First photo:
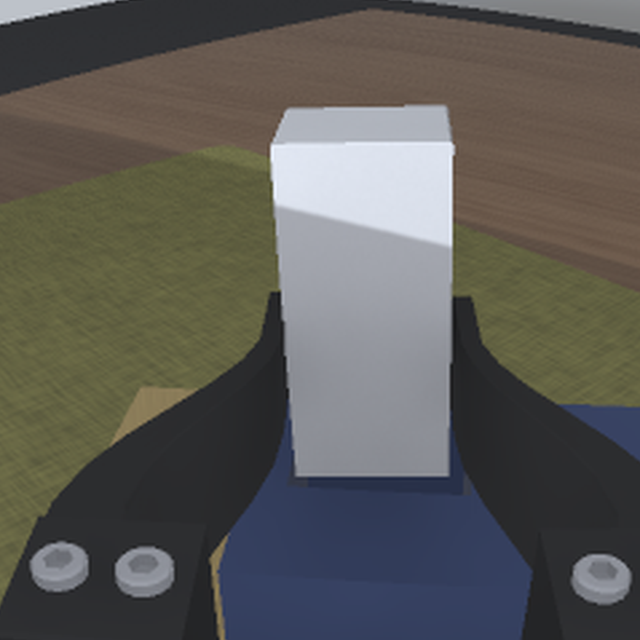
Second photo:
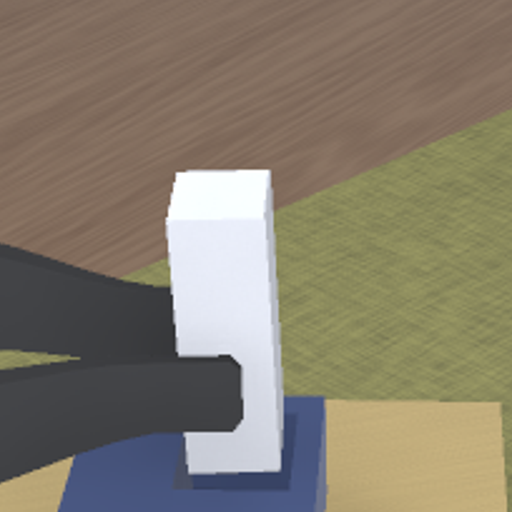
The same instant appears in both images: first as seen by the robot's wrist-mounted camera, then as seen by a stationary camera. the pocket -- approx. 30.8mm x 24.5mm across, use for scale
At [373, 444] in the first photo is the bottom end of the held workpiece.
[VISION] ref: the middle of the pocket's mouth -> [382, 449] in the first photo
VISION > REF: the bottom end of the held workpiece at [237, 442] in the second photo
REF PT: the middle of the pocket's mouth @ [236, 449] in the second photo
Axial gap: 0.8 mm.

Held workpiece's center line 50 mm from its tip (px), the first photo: [365, 174]
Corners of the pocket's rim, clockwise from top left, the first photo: [305, 408], [468, 415], [471, 495], [286, 485]
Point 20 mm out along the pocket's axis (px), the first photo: [385, 350]
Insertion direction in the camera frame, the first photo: [-0.01, 0.88, 0.48]
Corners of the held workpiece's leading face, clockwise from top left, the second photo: [197, 414], [284, 412], [280, 472], [188, 474]
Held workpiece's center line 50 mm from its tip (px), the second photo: [222, 230]
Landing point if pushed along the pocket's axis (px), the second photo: [237, 445]
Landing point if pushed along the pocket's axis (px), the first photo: [373, 448]
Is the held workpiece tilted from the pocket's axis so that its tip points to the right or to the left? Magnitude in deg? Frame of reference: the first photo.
Right, 2°
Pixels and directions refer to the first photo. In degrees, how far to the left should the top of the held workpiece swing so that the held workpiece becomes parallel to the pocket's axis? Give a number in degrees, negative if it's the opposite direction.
-2
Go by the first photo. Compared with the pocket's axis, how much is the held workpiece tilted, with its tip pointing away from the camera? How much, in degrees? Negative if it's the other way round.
1
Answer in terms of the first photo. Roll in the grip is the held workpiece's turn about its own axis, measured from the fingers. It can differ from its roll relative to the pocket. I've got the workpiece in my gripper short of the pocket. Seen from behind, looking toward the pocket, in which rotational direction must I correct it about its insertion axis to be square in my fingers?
Counter-clockwise
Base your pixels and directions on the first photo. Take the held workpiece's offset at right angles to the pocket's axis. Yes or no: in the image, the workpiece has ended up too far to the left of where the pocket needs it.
Yes
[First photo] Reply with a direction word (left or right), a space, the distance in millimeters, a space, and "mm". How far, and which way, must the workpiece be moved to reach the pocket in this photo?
right 1.6 mm
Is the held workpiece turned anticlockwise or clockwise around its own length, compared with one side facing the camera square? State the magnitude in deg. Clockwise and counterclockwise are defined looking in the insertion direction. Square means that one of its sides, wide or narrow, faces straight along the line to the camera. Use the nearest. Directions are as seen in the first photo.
Clockwise, 3°
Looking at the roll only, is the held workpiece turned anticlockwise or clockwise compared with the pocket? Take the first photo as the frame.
Anticlockwise
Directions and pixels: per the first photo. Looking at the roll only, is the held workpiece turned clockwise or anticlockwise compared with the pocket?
Anticlockwise
